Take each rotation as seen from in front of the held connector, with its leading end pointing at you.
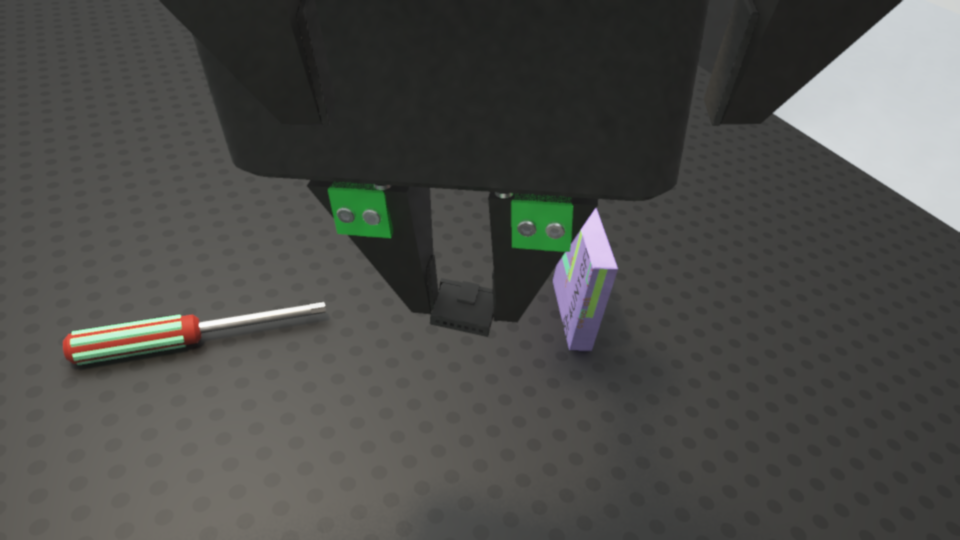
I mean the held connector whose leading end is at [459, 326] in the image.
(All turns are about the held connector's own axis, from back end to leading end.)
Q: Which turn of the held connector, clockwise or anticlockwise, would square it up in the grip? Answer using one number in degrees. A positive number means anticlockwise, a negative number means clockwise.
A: 9
